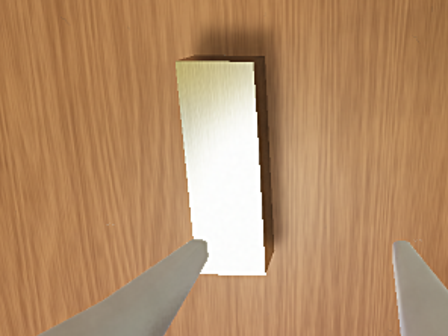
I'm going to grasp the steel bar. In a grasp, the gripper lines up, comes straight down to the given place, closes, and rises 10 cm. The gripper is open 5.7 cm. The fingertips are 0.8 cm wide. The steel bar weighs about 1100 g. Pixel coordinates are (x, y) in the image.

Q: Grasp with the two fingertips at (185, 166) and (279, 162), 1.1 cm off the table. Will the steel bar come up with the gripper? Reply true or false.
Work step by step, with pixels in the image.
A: Way in: clear.
The fingers overlap it by 1.6 cm from their tips.
Width at the pads: 4.1 cm
Once gripped, the pads press on it head-on.
Weight: about 1100 g
Center of mass: (230, 166), 0.1 cm horizontally from the middle of where it's gripped
The pads can hold that.
Answer: true
